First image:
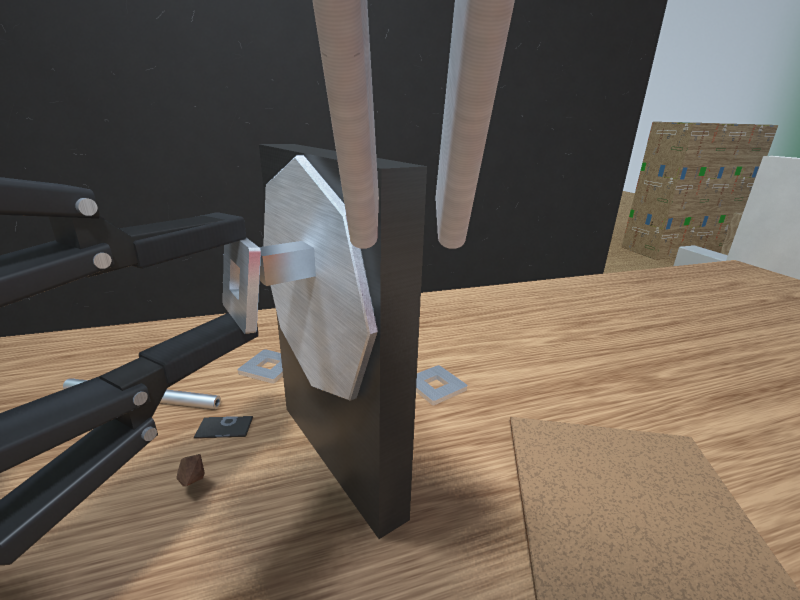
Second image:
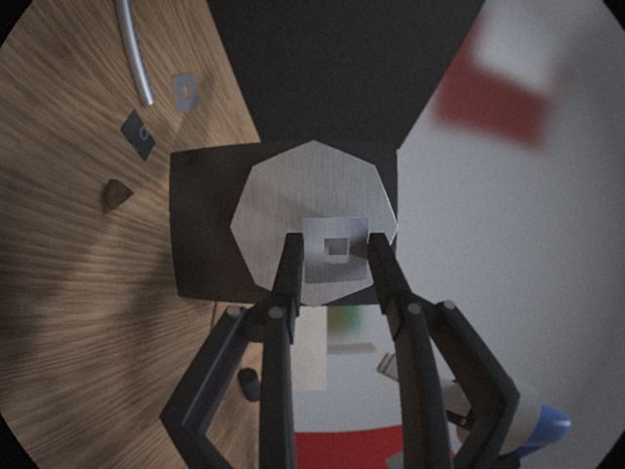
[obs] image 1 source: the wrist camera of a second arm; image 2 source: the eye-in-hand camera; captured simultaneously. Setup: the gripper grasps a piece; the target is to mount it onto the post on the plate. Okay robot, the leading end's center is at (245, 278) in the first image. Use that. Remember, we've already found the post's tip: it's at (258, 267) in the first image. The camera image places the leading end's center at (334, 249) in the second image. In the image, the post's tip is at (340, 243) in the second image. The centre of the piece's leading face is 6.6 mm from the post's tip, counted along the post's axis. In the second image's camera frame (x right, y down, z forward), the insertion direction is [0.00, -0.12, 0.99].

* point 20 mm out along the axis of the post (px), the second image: (344, 250)
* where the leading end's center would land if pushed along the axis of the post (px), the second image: (334, 247)
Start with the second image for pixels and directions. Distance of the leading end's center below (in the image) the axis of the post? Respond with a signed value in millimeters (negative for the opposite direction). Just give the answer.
2
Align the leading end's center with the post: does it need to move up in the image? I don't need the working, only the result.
yes
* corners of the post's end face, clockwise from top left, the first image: (252, 248), (262, 256), (265, 286), (255, 276)
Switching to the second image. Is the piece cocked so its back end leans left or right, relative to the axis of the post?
right
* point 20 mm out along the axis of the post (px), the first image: (208, 275)
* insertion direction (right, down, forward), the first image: [0.81, -0.22, 0.54]
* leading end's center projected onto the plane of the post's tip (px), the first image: (261, 275)
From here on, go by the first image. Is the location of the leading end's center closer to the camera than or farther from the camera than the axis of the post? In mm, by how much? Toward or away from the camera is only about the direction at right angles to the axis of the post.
1 mm closer
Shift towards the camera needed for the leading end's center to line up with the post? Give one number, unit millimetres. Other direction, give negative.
-1
